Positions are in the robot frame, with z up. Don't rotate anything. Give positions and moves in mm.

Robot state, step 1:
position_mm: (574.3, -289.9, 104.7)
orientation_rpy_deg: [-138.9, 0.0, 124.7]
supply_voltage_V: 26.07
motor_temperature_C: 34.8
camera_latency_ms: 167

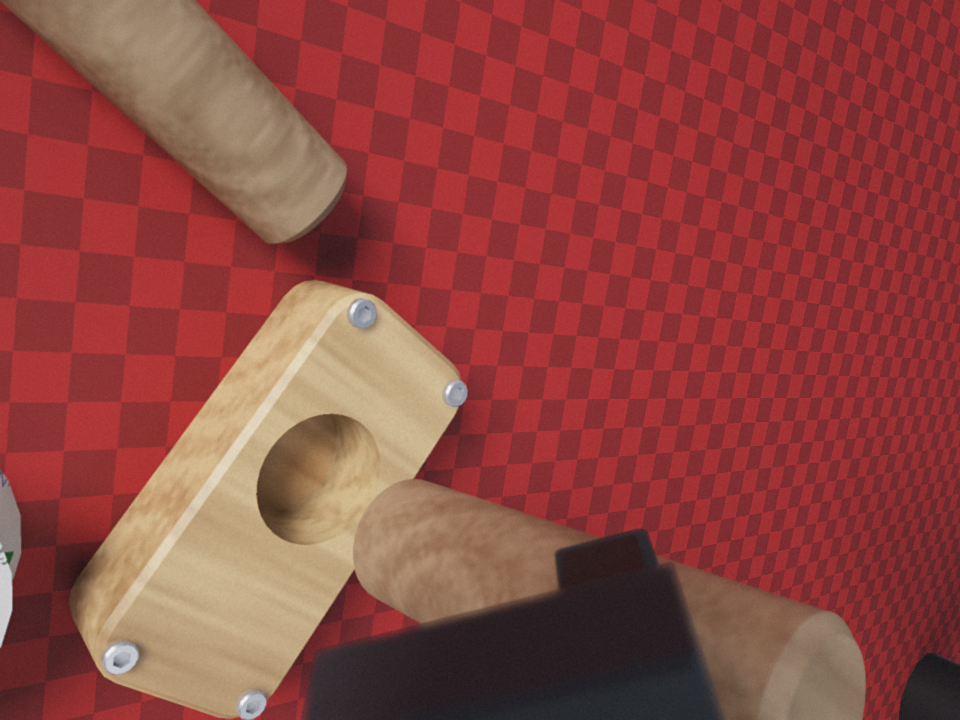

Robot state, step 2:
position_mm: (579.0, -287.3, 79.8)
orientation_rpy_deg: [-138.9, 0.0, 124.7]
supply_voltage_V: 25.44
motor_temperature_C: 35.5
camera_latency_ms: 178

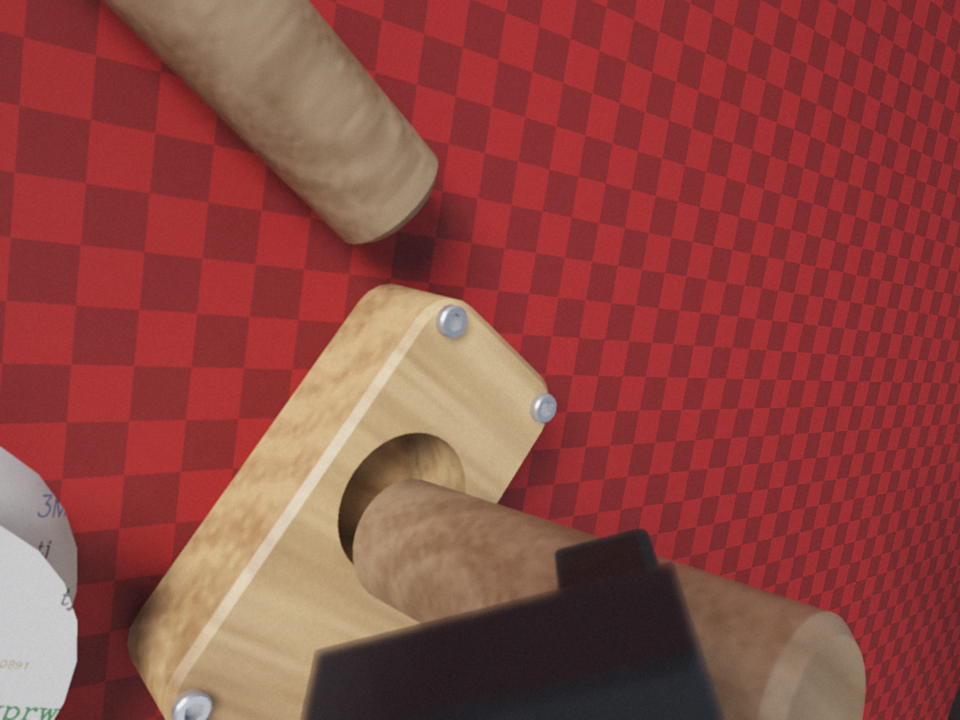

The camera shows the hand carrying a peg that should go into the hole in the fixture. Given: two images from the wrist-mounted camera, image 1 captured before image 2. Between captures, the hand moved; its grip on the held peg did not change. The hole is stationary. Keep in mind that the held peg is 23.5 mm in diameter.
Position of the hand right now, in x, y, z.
(579.0, -287.3, 79.8)
